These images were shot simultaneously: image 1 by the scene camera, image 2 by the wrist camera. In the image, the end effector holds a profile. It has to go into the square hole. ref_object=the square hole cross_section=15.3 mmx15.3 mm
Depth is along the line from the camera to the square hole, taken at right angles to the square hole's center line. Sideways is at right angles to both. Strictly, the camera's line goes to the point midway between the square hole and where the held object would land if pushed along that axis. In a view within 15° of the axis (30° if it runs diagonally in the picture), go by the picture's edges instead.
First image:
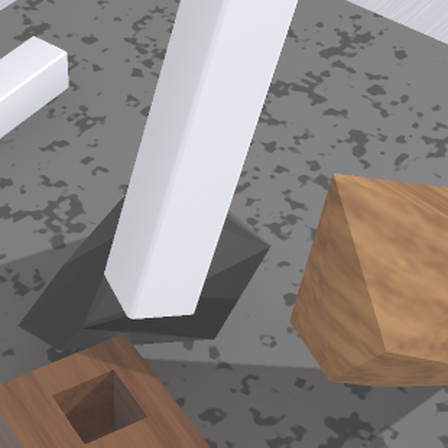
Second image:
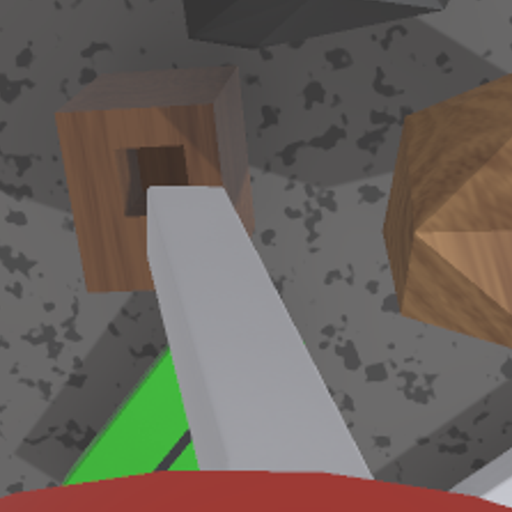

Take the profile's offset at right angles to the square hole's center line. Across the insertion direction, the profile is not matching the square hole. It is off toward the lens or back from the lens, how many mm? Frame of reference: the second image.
Toward the lens, 7 mm.

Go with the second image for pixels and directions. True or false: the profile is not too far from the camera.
True

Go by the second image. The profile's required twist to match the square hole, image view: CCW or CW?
CCW

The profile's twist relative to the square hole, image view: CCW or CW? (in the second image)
CW

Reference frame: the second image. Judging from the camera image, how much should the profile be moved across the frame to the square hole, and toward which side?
10 mm toward the left

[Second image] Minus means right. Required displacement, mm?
10 mm

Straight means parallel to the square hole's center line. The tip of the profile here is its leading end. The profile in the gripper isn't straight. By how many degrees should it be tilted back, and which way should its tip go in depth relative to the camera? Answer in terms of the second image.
9°, tip toward the camera

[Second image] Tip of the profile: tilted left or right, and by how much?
Left by 13°

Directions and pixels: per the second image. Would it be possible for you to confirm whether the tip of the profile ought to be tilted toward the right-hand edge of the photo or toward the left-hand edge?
It ought to be tilted toward the right-hand edge.
